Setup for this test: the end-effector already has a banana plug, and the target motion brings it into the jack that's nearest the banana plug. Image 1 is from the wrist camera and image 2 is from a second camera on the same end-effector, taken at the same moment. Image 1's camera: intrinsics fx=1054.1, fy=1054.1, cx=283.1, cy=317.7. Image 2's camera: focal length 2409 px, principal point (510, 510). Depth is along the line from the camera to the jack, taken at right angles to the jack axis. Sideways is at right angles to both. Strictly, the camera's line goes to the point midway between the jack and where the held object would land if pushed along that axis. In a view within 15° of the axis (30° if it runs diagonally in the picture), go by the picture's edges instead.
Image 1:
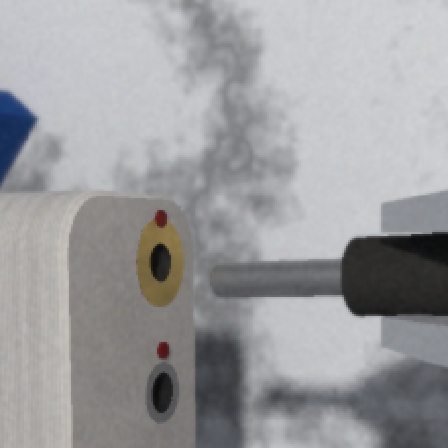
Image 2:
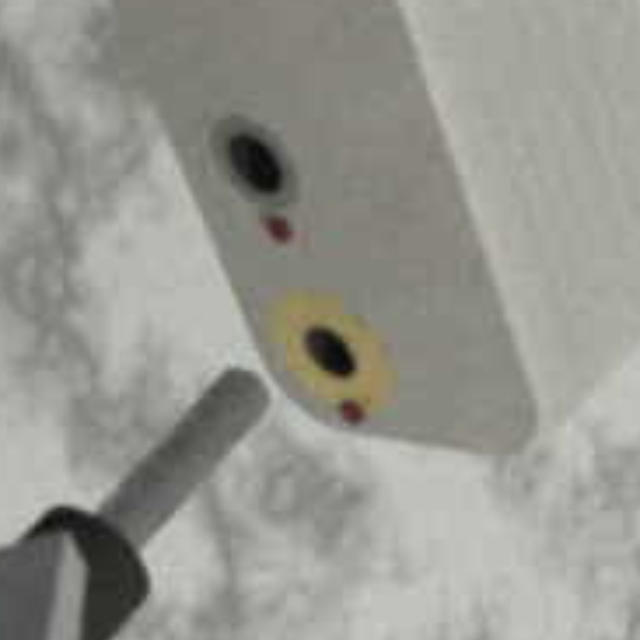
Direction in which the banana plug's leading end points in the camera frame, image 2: [0.49, -0.64, 0.59]
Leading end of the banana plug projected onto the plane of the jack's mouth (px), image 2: (312, 326)
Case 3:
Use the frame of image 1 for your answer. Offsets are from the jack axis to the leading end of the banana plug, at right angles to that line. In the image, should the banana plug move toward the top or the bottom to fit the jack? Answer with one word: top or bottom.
top
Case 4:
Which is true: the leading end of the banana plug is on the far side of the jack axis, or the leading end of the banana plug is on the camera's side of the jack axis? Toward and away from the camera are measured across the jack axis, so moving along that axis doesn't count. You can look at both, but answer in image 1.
Far side
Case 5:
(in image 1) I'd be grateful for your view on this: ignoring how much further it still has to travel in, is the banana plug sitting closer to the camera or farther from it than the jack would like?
farther
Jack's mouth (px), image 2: (330, 352)
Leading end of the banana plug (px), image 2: (250, 384)
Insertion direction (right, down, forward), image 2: [0.55, -0.61, 0.57]
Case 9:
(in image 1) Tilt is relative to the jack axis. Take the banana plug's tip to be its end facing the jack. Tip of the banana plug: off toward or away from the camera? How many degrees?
Away, 3.8°
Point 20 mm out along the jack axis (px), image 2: (149, 525)
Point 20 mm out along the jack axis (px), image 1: (316, 262)
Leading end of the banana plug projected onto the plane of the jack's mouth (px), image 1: (164, 279)
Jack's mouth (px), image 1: (160, 262)
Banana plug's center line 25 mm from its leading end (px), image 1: (419, 275)
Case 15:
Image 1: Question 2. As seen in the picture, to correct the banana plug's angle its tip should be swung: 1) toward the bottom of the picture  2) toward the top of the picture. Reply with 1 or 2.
2
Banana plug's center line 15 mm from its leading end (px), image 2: (123, 525)
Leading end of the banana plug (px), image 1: (216, 280)
